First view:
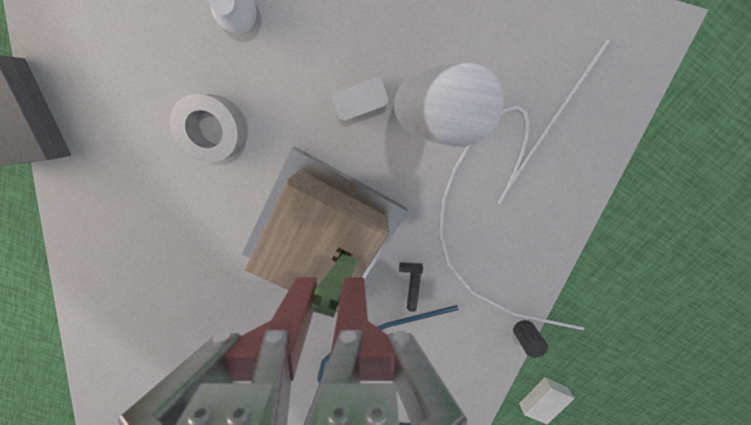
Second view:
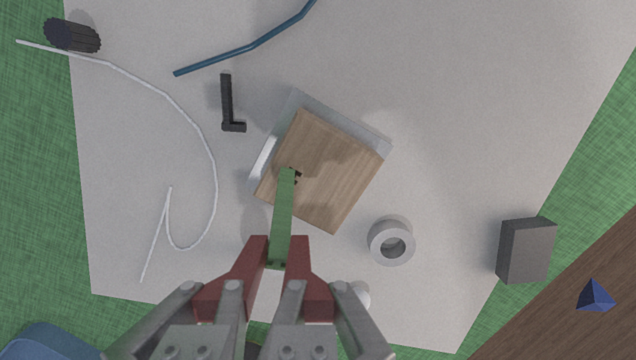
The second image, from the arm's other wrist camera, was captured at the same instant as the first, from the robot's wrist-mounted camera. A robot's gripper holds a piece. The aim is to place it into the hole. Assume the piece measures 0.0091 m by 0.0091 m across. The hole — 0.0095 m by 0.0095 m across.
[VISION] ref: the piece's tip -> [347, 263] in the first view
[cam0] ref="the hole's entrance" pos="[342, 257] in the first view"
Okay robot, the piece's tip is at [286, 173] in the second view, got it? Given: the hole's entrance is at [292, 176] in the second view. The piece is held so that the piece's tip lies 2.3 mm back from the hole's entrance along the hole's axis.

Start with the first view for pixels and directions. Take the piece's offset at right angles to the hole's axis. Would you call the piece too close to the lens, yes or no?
No
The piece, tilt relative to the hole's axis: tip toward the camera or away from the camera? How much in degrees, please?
Away, 17.4°
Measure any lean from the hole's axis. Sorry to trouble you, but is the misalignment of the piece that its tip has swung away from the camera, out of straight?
Yes
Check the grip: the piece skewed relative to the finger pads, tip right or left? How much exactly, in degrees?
Right, 1.9°
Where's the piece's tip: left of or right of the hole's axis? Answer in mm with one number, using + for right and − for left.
4.0
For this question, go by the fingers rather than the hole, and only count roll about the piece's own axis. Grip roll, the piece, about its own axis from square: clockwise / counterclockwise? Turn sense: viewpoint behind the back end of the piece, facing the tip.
Clockwise
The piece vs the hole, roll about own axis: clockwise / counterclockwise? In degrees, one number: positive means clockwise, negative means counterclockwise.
-13.5
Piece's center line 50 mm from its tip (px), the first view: [332, 289]
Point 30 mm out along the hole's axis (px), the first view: [335, 287]
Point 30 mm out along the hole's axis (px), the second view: [287, 194]
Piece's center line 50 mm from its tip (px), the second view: [279, 234]
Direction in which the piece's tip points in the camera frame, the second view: [-0.03, -0.61, 0.79]
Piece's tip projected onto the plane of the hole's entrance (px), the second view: [287, 171]
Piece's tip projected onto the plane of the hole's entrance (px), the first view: [348, 261]
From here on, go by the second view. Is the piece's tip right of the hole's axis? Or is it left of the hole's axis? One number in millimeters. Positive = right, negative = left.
-4.2
